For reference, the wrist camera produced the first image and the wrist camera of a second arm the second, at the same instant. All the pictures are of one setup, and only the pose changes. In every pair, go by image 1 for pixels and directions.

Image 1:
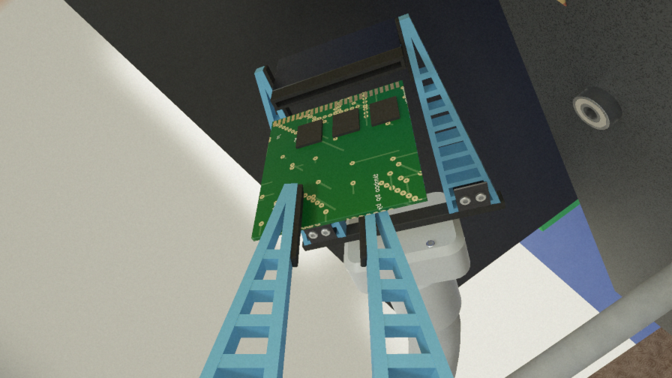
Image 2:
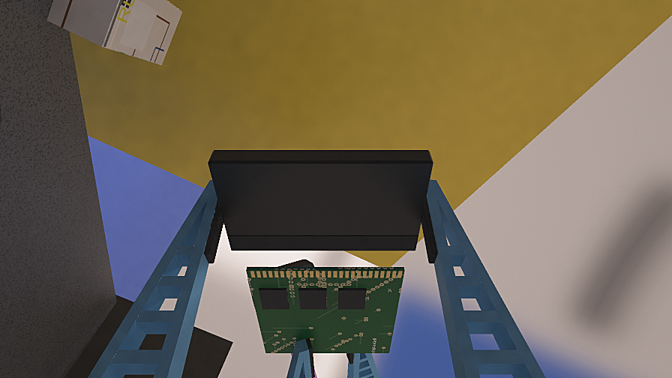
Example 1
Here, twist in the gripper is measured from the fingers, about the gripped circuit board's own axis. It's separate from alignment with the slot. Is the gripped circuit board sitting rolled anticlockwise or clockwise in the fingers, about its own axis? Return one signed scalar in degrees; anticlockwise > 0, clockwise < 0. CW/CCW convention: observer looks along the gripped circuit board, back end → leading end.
20
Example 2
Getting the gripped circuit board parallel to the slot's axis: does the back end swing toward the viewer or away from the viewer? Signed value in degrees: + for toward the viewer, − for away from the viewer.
0
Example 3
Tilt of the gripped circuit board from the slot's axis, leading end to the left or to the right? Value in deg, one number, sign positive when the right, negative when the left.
0
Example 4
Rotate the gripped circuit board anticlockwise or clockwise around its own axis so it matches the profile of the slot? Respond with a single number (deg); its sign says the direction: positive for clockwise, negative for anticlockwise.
0
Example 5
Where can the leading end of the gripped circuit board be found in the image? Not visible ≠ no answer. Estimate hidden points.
[334, 103]
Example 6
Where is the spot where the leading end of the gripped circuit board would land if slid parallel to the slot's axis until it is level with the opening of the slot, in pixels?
[335, 85]

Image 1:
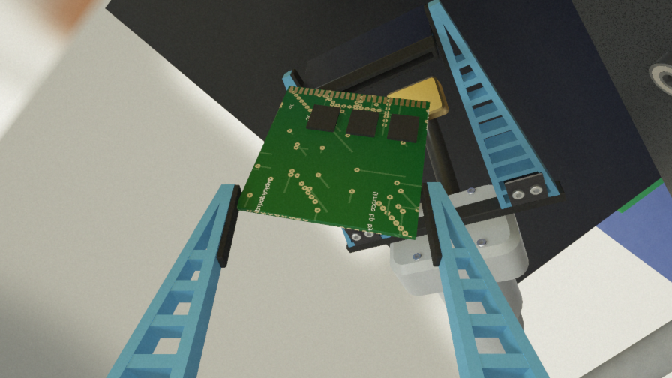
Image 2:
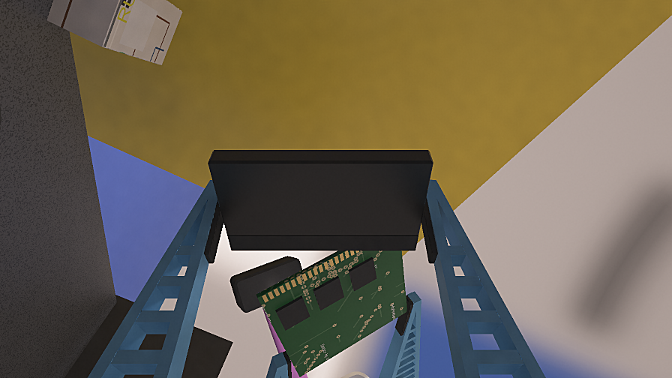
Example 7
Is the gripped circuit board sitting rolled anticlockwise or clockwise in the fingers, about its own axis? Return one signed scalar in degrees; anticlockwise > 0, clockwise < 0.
1
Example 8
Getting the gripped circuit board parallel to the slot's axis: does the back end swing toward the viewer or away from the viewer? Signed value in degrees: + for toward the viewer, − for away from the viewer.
4
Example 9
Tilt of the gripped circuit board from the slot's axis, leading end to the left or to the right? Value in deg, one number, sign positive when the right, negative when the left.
9
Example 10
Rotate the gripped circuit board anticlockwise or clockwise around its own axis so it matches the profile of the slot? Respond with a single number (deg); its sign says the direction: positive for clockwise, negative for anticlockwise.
-28
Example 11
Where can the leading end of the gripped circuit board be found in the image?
[357, 94]
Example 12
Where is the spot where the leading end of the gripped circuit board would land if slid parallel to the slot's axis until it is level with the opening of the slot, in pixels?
[358, 84]

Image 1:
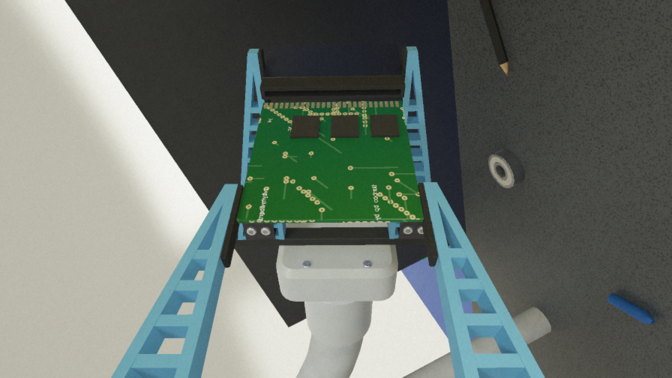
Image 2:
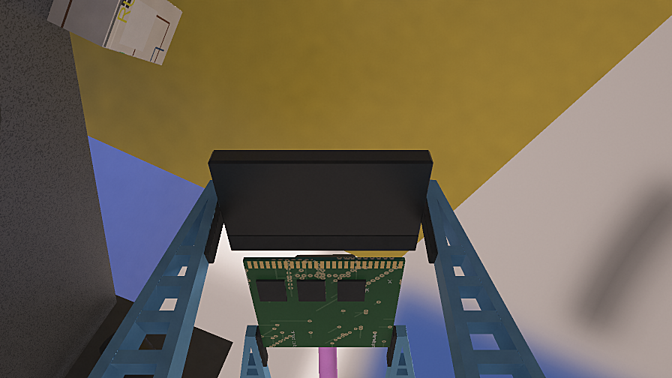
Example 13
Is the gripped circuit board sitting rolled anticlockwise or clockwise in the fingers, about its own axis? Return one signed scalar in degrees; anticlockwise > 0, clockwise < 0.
0
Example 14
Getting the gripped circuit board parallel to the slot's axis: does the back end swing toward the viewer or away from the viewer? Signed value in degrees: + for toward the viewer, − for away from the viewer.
0
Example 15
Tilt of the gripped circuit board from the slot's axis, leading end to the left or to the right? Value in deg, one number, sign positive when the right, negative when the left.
0
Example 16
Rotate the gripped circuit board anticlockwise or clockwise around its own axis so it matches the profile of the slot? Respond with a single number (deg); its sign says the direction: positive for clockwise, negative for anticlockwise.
0
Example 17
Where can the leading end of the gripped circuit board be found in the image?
[332, 103]
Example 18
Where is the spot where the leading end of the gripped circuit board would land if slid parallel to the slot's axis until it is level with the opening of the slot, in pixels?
[332, 93]

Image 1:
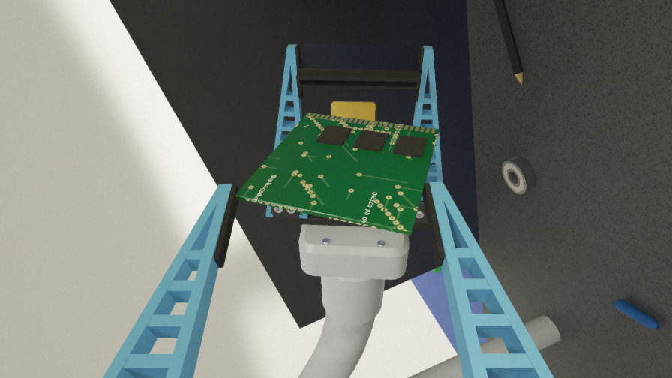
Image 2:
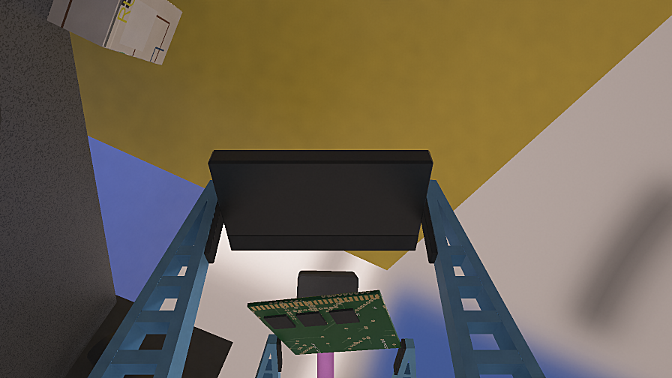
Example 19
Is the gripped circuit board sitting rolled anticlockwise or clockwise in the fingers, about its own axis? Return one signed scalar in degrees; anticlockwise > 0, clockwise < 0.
1
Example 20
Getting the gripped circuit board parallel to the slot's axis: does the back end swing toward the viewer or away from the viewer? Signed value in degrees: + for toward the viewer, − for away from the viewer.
-8
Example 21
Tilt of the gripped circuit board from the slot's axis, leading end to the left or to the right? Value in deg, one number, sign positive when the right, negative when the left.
15
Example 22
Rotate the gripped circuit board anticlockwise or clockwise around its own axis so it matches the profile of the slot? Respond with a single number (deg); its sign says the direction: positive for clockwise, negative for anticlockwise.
3
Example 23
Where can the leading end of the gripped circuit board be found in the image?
[370, 122]
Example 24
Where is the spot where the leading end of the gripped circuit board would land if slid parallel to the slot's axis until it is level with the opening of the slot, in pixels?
[370, 76]
